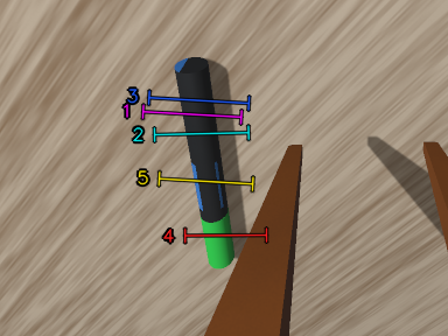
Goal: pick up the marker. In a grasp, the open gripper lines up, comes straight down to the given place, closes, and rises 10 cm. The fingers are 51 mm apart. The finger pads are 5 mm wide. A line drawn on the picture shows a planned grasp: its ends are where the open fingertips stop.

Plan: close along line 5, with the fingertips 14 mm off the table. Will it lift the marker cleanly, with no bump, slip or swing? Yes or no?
No
